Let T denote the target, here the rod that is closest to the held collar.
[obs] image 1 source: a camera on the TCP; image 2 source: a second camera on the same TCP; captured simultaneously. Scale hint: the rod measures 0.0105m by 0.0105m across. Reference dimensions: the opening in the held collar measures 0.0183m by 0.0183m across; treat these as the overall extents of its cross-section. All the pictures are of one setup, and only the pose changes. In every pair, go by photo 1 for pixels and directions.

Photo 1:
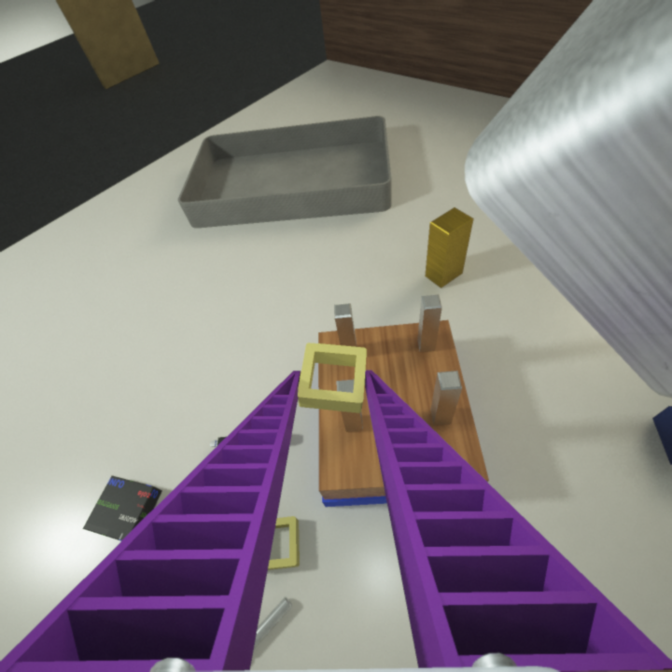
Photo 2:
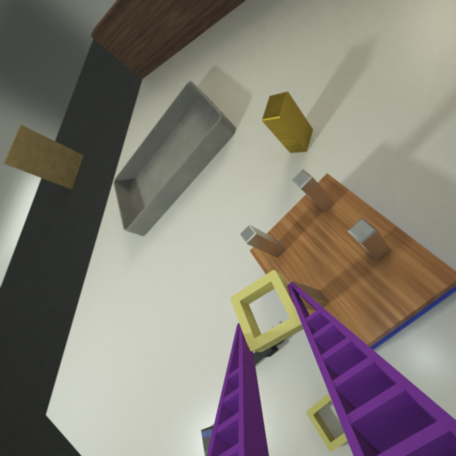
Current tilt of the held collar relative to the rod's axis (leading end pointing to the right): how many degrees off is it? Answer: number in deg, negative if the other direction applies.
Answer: -7.7
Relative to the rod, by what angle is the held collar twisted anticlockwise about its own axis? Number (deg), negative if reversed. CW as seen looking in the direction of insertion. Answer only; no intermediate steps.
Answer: -7.5
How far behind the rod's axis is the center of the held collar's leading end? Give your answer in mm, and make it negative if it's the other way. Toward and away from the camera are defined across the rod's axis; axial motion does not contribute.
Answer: -12.8
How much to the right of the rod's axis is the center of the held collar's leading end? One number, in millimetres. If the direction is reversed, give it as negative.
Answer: -5.6
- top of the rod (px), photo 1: x=346, y=388

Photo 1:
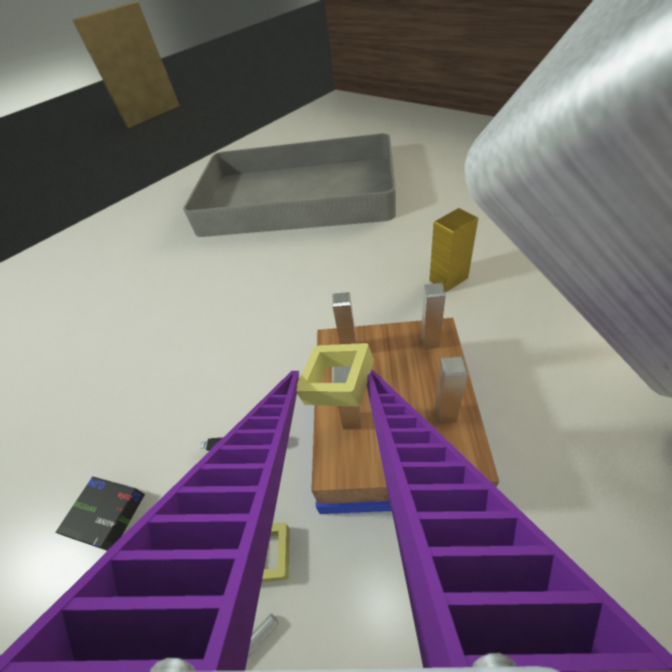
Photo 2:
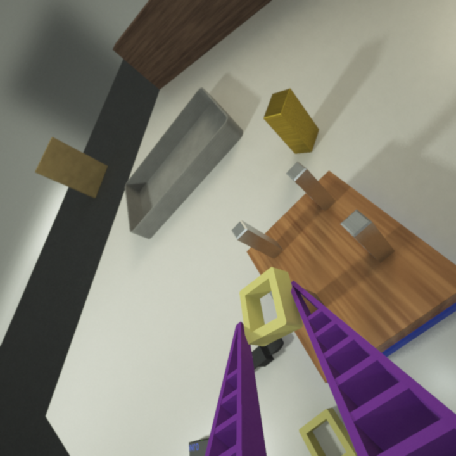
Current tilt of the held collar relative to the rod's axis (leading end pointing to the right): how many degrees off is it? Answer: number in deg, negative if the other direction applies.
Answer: 10.3
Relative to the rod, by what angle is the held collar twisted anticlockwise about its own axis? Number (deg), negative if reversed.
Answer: -15.5
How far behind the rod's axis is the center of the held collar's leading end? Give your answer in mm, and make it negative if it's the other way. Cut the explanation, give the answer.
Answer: -13.7
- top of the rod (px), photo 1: x=342, y=373
